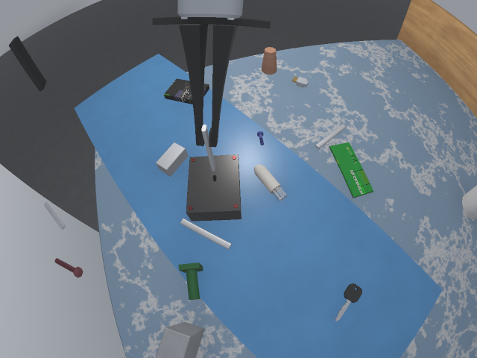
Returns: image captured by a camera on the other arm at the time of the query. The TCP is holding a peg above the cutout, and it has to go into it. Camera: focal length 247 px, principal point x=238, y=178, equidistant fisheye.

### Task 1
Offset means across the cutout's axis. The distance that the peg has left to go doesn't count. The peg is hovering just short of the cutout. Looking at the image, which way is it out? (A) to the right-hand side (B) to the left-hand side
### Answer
A
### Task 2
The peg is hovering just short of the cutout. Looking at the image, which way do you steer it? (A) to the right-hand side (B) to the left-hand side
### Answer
B
